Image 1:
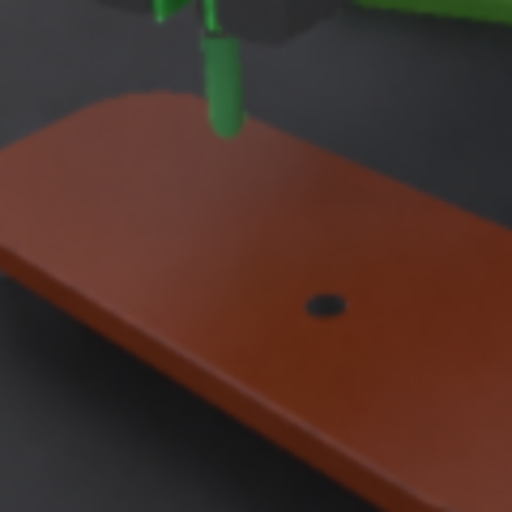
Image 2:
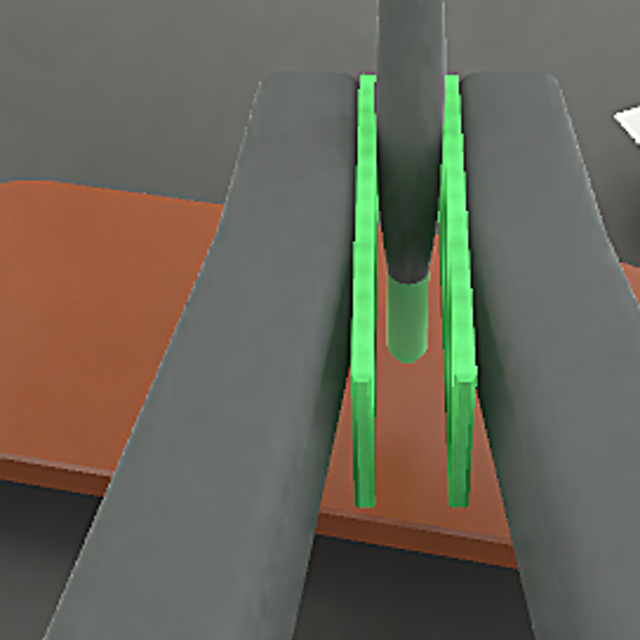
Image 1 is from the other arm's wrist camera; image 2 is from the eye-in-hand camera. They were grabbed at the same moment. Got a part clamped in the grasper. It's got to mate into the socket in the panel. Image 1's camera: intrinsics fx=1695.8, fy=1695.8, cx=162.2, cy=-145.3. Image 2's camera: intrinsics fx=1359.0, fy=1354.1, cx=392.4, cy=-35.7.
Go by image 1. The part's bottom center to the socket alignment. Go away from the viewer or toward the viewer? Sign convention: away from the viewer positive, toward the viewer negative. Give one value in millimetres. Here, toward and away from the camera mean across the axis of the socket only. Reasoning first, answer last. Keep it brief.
Image 1: bottom at [228, 132], socket at [326, 305]
Image 2: bottom at [407, 352], socket at [216, 300]
Let g be the gap along the axis, d the offset away from image 1's camera, and s the offset to the right in image 1
s ≈ -8.8 mm
In image 1 it looks 20.2 mm out along the axis: 0.82 g + 0.58 d + 0.02 s = 20.2
In image 2 it looks -7.9 mm out along the axis: 0.66 g - 0.67 d - 0.34 s = -7.9
Solving: g = 7.9 mm, d = 24.0 mm
Answer: -24.0
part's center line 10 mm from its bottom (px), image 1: [221, 54]
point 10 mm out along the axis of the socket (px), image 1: [318, 223]
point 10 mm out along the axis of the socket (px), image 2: [209, 239]
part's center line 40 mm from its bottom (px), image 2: [410, 54]
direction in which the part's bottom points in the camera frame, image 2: [0.00, 0.80, 0.60]
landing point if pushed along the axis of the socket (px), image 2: [406, 401]
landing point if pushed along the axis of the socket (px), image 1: [235, 191]
